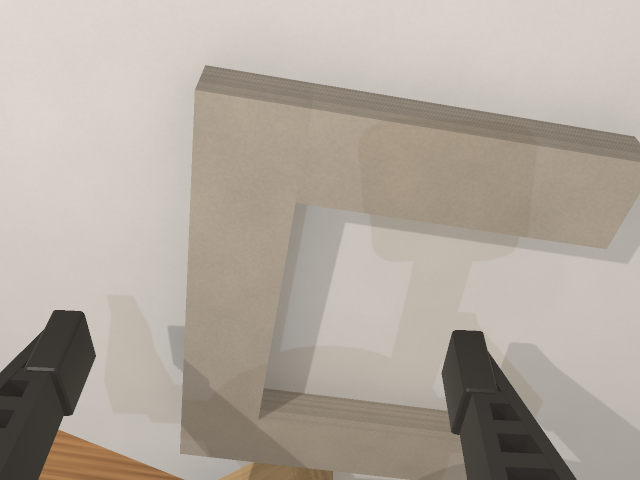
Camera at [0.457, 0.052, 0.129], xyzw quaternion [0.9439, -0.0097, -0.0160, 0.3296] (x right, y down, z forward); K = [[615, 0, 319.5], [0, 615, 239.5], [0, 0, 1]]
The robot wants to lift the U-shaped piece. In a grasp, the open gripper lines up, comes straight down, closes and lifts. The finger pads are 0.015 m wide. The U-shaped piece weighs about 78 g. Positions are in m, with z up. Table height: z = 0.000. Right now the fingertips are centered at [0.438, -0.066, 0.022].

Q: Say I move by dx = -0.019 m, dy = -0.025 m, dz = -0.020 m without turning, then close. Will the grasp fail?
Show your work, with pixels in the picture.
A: Open fingertips: [73, 342] and [369, 357]
Their height above the table: 0.003 m
Way in: clear.
The fingers overlap it by 0.010 m from their tips.
Width at the pads: 0.025 m
Once gripped, the pads press on it about 5° from head-on.
Weight: about 78 g
Center of mass: [326, 318], 0.035 m horizontally from the middle of where it's gripped
The pads can hold that.
Answer: No

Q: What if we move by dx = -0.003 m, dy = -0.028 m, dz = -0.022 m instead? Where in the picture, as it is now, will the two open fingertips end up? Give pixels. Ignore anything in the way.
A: [128, 343] and [419, 357]

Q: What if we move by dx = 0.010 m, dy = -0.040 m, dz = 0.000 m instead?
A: [161, 428] and [468, 443]
